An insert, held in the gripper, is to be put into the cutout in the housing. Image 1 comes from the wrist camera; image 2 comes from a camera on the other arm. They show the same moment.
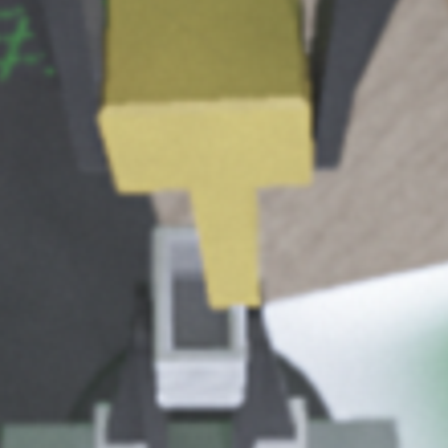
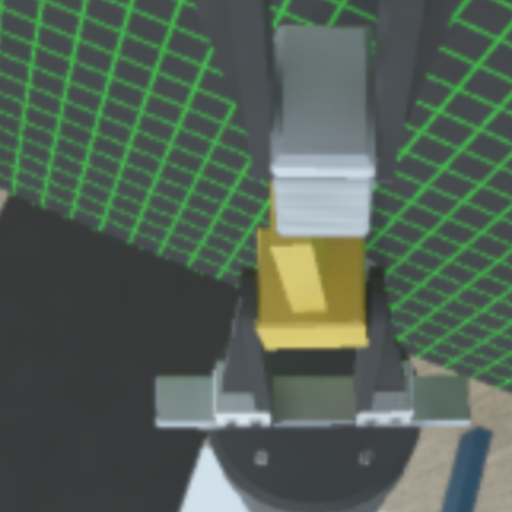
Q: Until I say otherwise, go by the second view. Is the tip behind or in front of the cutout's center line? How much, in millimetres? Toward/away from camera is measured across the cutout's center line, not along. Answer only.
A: 0.8 mm behind
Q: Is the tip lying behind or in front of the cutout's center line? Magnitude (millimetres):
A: 0.8 mm behind
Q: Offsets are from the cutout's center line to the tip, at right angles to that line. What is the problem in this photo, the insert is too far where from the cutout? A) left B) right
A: A
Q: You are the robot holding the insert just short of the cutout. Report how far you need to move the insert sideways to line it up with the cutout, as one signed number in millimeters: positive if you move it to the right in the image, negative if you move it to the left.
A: +6.1 mm
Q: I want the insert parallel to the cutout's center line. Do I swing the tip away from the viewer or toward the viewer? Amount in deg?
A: 3° away
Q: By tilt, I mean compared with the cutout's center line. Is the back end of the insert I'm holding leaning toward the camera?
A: No.
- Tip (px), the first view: (235, 256)
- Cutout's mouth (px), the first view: (198, 292)
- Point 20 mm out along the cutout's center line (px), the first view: (198, 250)
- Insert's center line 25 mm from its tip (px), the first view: (225, 186)
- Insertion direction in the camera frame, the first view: [0.04, 0.42, 0.91]
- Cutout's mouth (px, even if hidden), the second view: (323, 169)
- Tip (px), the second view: (290, 201)
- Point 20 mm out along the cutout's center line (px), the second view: (322, 214)
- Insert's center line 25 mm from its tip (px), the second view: (301, 243)
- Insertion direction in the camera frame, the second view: [-0.02, -0.42, -0.90]
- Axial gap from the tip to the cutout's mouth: 15.5 mm
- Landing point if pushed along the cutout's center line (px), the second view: (289, 166)
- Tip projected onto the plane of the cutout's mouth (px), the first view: (233, 288)
